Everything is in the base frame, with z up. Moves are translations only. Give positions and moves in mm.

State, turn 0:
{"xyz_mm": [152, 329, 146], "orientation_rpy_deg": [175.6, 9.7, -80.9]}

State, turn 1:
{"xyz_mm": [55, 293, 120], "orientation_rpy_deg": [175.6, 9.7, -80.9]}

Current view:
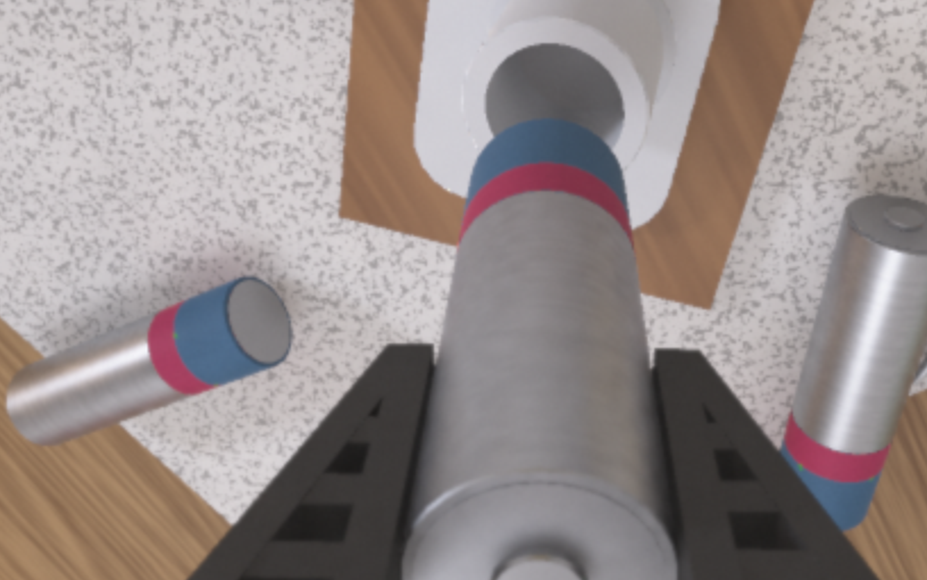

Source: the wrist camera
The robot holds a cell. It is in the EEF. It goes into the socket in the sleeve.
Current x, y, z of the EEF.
[55, 293, 120]
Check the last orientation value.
[175.6, 9.7, -80.9]
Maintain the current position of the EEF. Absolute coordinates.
[55, 293, 120]
